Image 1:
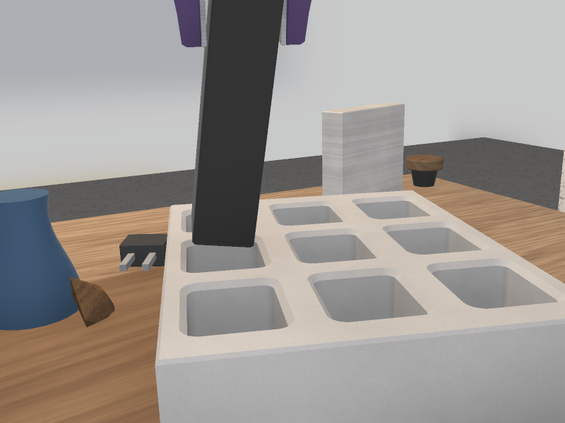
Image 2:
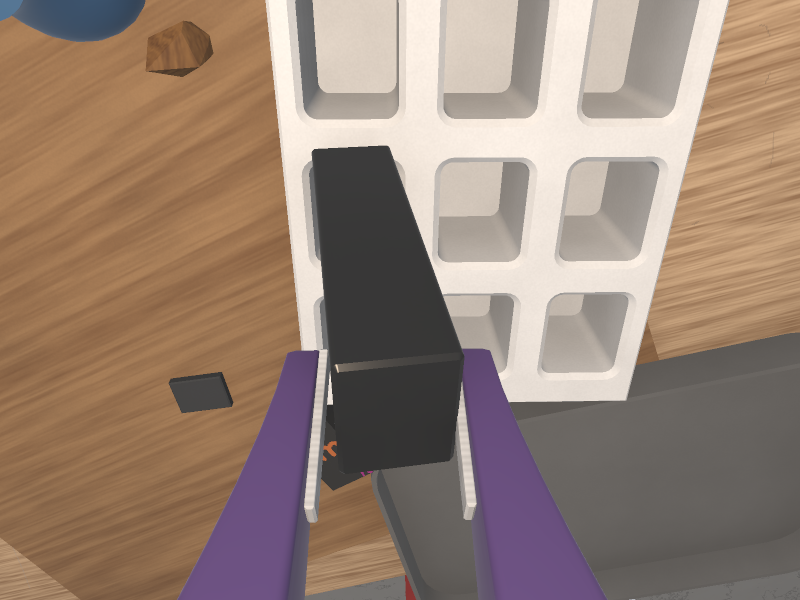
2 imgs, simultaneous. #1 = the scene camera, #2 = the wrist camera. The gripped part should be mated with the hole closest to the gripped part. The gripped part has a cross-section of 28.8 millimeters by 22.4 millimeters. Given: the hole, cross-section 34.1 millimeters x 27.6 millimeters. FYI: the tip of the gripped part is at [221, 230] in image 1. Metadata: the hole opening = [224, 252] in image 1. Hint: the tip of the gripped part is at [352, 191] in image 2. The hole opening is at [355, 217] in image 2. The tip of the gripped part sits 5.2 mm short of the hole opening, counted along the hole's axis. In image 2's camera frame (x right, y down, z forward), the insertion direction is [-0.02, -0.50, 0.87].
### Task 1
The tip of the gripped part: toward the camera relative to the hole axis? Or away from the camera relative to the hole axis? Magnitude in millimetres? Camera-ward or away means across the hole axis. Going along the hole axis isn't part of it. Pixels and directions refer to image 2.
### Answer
Toward, 10.2 mm

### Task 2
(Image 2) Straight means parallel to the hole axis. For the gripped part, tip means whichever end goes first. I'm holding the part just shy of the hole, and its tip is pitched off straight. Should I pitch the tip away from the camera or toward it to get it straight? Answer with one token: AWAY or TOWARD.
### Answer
AWAY

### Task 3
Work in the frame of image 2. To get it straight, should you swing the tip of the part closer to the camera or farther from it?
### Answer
farther

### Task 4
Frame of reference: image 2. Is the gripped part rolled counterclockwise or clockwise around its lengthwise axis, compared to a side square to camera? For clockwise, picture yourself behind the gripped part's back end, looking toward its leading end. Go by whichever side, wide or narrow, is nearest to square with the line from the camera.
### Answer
Clockwise

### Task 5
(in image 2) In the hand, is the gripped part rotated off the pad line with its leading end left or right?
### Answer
Left

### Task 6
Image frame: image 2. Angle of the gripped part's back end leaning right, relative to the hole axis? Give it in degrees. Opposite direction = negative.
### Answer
+9

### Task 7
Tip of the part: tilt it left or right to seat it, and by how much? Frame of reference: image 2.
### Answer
Right by 9°
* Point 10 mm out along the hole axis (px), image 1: [222, 226]
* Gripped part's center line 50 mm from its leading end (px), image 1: [233, 101]
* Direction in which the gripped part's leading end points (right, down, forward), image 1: [-0.13, 0.92, 0.37]
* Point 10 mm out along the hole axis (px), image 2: [353, 230]
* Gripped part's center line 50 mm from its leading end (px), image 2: [372, 290]
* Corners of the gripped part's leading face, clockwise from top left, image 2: [314, 150], [386, 147], [386, 228], [321, 233]
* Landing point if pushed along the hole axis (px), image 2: [353, 186]
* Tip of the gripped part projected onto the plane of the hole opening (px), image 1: [221, 243]
